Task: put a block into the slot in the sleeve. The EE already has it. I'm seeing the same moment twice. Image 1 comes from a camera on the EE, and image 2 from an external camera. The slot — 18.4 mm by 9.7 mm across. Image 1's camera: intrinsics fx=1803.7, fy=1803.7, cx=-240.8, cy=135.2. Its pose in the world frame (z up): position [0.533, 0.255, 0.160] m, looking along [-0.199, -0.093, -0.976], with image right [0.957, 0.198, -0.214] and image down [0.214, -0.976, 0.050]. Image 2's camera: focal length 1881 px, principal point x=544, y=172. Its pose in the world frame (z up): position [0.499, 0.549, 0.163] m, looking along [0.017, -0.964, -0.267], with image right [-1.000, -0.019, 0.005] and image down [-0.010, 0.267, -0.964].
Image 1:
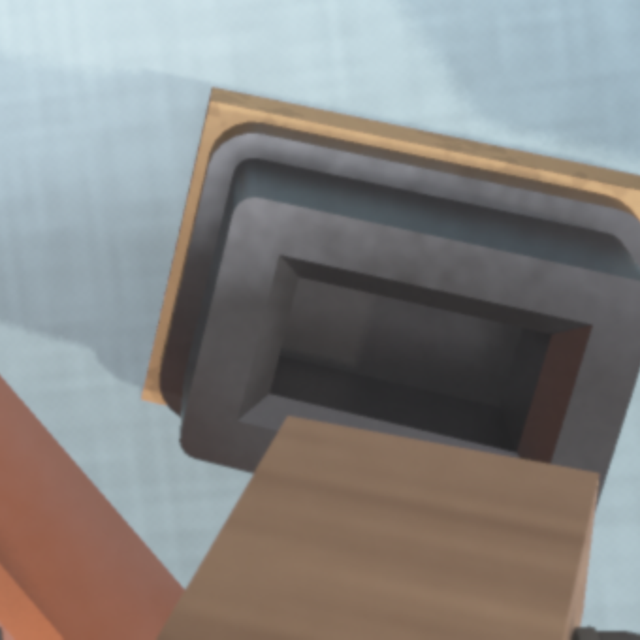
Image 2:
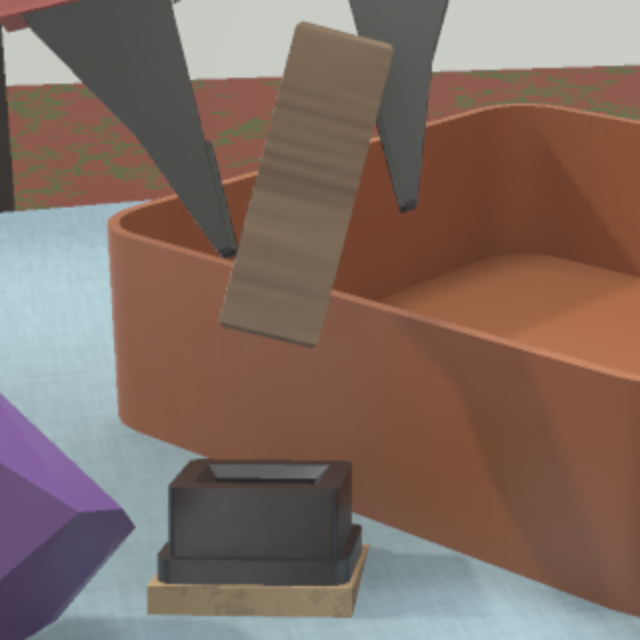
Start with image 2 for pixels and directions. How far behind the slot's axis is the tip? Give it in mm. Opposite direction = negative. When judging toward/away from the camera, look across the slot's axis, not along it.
-1.1
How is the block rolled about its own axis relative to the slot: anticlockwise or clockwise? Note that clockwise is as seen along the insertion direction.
Anticlockwise
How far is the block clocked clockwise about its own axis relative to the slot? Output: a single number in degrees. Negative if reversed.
-10
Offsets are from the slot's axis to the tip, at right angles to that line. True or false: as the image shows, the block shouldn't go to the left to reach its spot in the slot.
False
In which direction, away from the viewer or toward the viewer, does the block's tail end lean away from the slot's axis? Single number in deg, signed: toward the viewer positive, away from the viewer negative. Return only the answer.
-4
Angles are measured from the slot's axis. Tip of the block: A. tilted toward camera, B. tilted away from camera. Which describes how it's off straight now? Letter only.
A
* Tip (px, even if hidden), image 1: x=434, y=504
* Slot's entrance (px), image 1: x=409, y=374
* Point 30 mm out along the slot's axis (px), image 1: x=457, y=554
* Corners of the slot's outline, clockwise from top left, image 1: x=300, y=285, x=556, y=343, x=520, y=463, x=269, y=403
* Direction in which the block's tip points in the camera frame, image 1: [0.48, -0.28, 0.83]
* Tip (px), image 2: x=266, y=335
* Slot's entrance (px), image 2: x=262, y=473
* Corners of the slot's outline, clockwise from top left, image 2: x=216, y=466, x=316, y=468, x=309, y=481, x=206, y=479
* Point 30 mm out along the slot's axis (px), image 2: x=261, y=310
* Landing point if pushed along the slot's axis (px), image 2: x=267, y=475
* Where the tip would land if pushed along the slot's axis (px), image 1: x=398, y=359
